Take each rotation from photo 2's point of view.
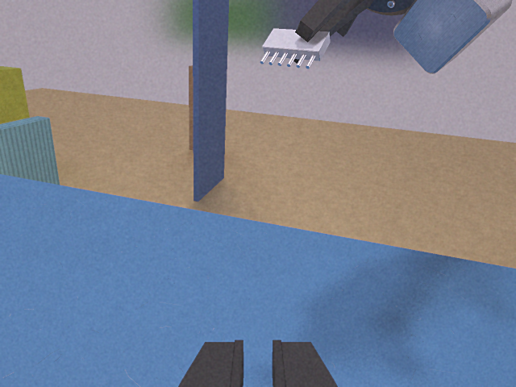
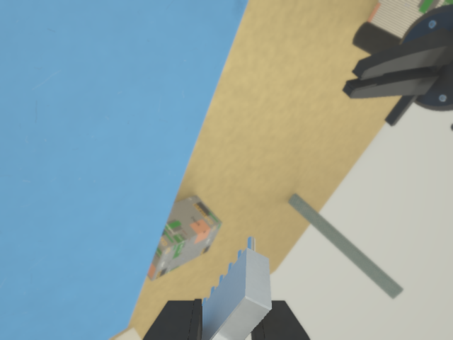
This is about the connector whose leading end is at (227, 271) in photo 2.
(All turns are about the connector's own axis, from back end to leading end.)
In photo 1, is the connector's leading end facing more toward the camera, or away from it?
toward
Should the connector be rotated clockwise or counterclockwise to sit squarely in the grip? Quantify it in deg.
counterclockwise, 29 degrees
